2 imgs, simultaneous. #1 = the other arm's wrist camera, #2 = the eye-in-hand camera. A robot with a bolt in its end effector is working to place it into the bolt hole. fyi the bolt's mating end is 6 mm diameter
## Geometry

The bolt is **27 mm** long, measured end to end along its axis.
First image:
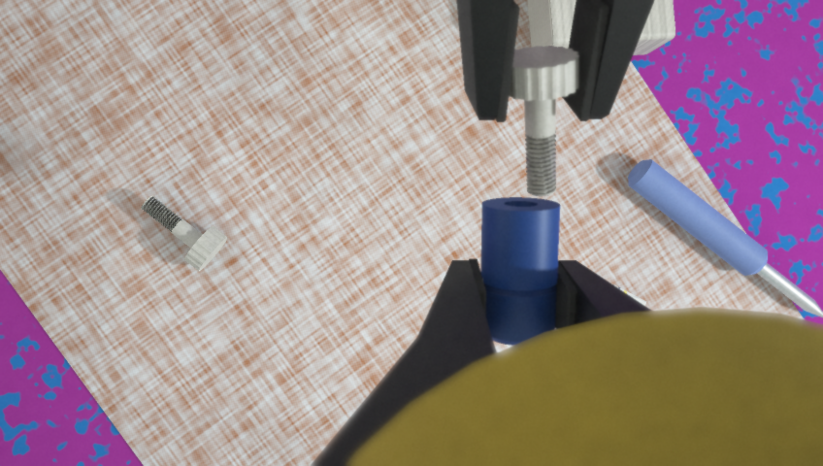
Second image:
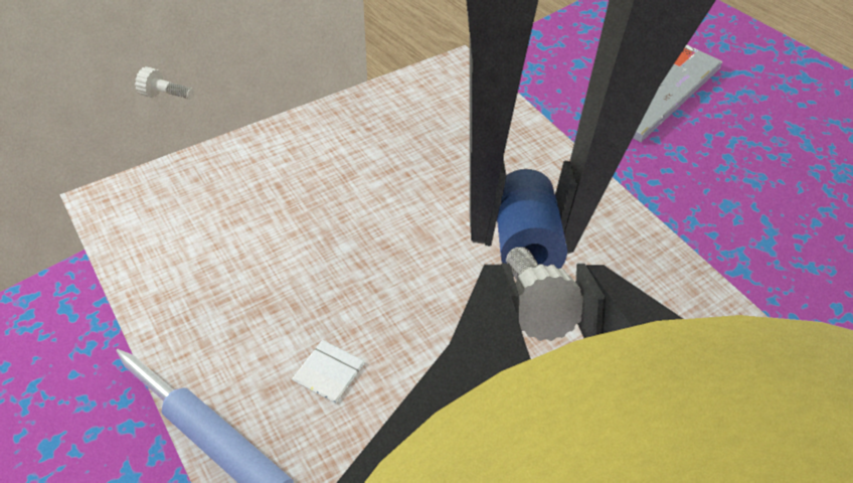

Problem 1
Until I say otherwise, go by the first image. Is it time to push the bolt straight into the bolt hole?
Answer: Not yet. Tilt the bolt's back end 3° right and 17° away from the camera, pivoting on its tip. Move the bolt 4.0 mm left. Then guide it straight in.
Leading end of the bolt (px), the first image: (541,190)
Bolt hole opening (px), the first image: (520,203)
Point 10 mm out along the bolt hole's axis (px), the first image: (522,154)
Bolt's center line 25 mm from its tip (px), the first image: (539,68)
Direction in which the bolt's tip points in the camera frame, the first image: [0.10, 0.87, 0.47]
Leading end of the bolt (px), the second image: (518,258)
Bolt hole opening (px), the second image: (533,254)
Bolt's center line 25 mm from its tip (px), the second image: (547,304)
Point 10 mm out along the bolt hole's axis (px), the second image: (538,281)
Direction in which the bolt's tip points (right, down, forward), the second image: [-0.12, -0.34, 0.93]
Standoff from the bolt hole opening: 2.8 mm
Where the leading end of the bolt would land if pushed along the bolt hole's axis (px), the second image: (517,251)
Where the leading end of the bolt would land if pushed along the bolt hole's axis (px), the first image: (541,204)

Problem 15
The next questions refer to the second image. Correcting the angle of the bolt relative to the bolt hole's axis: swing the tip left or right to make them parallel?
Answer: Right
